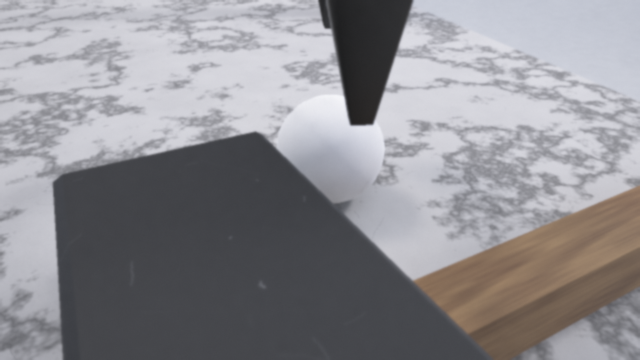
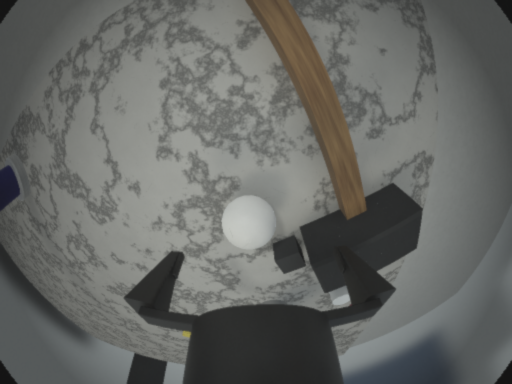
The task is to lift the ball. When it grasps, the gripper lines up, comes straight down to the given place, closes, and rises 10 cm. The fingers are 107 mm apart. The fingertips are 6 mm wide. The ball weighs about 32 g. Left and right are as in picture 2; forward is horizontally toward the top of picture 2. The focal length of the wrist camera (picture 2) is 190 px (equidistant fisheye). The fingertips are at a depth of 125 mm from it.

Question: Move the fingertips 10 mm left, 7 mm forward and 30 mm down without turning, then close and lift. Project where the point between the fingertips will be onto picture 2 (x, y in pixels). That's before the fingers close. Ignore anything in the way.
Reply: [245, 220]

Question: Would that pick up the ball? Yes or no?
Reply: No
